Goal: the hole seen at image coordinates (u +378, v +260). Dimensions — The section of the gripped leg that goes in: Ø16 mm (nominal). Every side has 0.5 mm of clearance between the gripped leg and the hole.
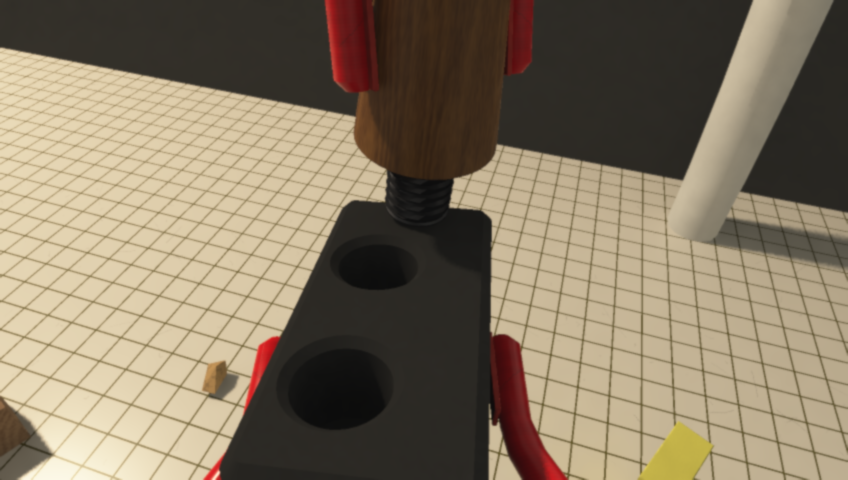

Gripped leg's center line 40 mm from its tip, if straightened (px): (420, 34)

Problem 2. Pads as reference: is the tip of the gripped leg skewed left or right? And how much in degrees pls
0°
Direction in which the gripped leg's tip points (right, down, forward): [-0.10, 0.72, 0.68]
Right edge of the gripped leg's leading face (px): (446, 208)

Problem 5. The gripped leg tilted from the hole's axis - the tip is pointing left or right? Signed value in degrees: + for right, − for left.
-4

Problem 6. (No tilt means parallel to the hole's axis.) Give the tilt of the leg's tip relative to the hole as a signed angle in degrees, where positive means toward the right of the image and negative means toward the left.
-4°
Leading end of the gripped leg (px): (416, 207)
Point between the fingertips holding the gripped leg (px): (438, 80)

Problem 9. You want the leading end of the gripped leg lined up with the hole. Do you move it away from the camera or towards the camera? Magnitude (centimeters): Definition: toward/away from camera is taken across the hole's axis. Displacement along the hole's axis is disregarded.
Towards, 2.00 cm

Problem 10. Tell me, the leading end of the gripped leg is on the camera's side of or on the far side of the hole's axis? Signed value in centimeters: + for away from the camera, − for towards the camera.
2.00
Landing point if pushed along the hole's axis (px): (416, 212)
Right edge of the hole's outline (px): (418, 260)
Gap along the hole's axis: 0.15 cm

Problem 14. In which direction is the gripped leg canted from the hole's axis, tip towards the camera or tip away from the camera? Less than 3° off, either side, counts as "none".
Away

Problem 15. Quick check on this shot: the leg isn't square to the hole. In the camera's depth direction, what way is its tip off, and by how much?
Away from the camera, 10°
